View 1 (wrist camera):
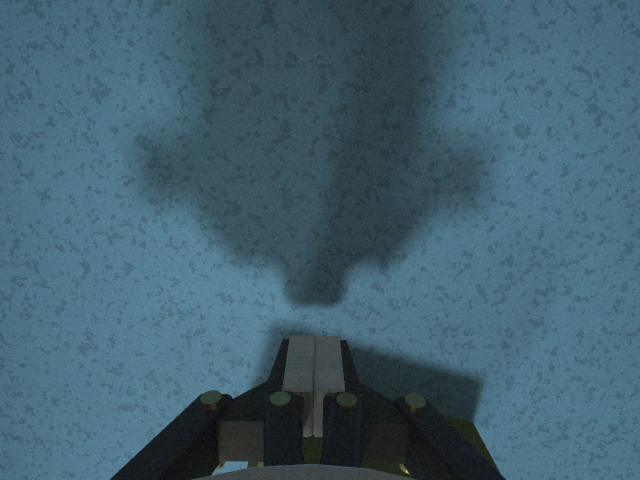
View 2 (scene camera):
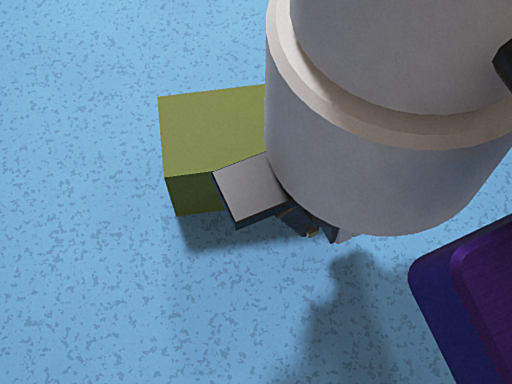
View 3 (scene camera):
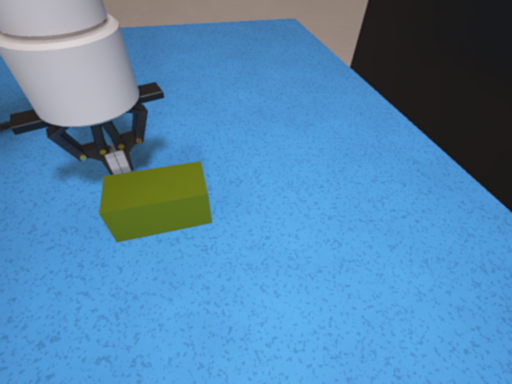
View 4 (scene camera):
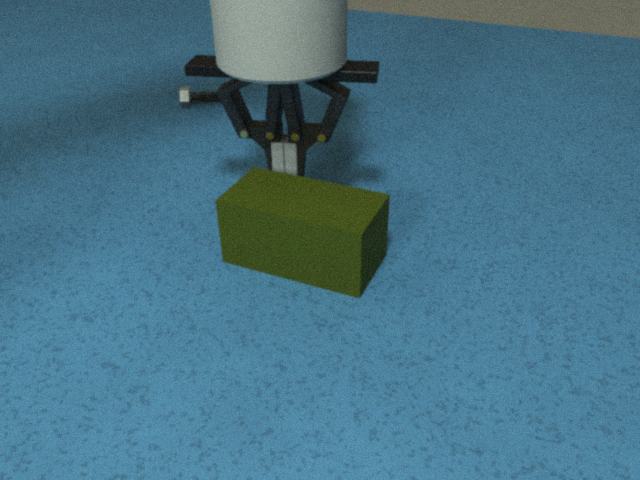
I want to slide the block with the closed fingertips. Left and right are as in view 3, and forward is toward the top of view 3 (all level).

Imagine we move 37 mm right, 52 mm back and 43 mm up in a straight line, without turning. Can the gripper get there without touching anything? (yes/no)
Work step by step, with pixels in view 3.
Path of the gripper's tip: (121, 170) to (131, 176)
Height above the table: 22 mm to 65 mm
After 21 mm, a finger hits the block at (112, 174).
Answer: no
